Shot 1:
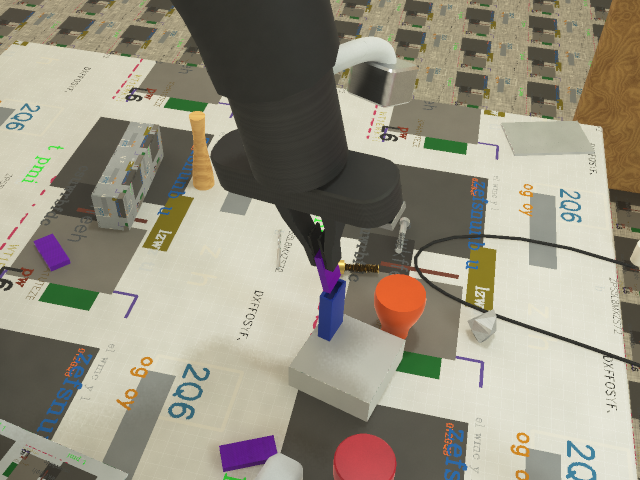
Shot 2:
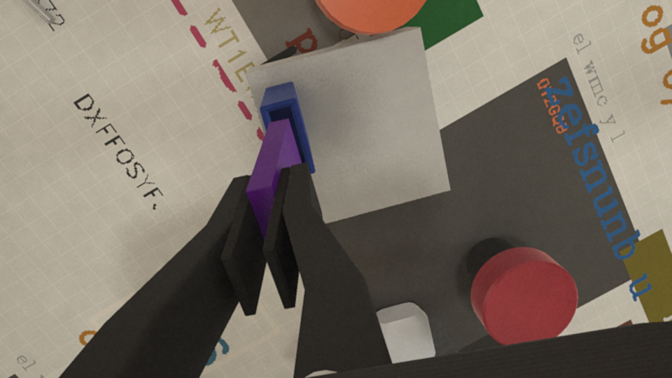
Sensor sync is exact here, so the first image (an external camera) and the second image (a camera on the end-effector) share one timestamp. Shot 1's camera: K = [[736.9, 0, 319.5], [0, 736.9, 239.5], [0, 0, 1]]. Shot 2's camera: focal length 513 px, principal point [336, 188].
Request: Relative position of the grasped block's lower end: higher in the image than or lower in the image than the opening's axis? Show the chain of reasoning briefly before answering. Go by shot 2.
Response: Tip at [287, 149], opening at [288, 140]
Gap along the axis ≈ 6.6 mm
Pushed straight in, it lands at [287, 144]
Its miss has a component of 3.6 px toward the bottom of the picture
Scale that way ≈ 3.39 px/mm
Offset = 3.6 / 3.39 = 1.1 mm
Final answer: Lower
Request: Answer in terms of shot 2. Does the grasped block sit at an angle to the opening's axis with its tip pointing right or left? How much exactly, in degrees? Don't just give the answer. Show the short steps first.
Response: Tip at [287, 149]
10 mm back along its center line: [284, 165]
If it were straight, that would be at [288, 158]
The difference has a component of 4.0 px left
At about 3.87 px/mm, that's 4.0 / 3.87 = 1.0 mm
Its back end leans asin(1.0 / 10) = 6° that way, so its tip points right
Final answer: 6 degrees right
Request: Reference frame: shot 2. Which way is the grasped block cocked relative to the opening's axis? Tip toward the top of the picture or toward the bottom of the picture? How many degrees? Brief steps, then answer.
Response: Tip at [287, 149]
10 mm back along its center line: [284, 165]
If it were straight, that would be at [288, 158]
The difference has a component of 7.0 px toward the bottom of the picture
At about 3.73 px/mm, that's 7.0 / 3.73 = 1.9 mm
Its back end leans asin(1.9 / 10) = 11° that way, so its tip points toward the top of the picture
Final answer: 11 degrees up
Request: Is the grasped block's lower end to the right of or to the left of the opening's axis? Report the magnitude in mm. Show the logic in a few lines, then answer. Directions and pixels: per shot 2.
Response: Tip at [287, 149], opening at [288, 140]
Gap along the axis ≈ 6.6 mm
Pushed straight in, it lands at [287, 144]
Its miss has a component of 0.5 px left
Scale that way ≈ 3.47 px/mm
Offset = 0.5 / 3.47 = 0.1 mm
Final answer: 0.1 mm left
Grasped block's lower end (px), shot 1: [332, 283]
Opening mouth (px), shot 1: [333, 288]
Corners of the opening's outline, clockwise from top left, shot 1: [334, 278], [342, 282], [331, 298], [323, 295]
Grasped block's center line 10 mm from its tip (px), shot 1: [330, 274]
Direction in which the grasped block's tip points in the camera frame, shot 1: [0.17, 0.65, 0.74]
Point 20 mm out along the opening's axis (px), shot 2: [288, 157]
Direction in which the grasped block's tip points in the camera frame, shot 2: [0.01, -0.48, 0.88]
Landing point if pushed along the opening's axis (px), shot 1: [331, 289]
